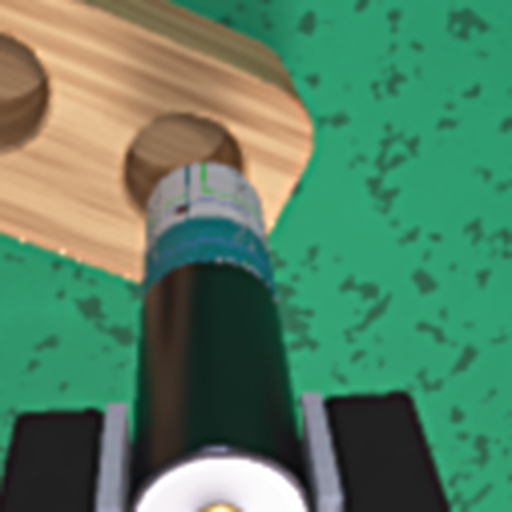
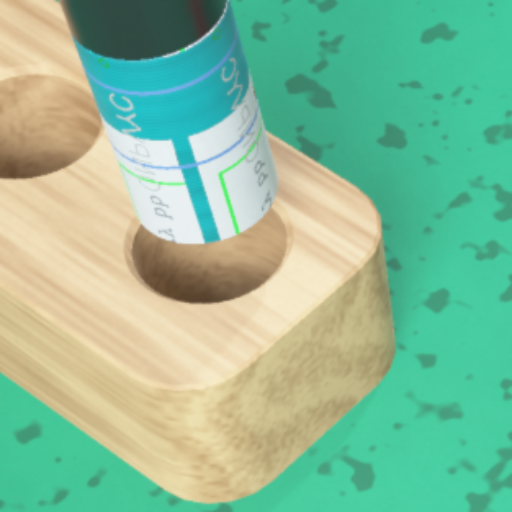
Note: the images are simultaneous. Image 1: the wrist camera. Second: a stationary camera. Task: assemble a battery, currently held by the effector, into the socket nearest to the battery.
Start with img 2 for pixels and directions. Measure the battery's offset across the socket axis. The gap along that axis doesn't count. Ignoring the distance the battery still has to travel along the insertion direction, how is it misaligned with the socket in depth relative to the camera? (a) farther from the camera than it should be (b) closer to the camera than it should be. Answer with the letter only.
b
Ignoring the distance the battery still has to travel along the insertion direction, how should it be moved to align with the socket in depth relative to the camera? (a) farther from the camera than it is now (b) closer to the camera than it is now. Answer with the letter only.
a
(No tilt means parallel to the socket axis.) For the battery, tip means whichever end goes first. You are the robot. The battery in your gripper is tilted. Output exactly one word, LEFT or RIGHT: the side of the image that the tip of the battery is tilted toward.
RIGHT
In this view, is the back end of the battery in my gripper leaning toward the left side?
Yes
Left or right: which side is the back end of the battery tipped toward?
Left
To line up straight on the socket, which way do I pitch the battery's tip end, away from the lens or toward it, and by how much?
Away from the lens, 2°
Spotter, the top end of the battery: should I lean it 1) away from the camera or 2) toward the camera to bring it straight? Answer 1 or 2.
2
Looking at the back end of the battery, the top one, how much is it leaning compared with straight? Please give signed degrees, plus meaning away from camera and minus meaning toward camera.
+2°
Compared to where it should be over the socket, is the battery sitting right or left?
right
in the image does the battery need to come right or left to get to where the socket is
left
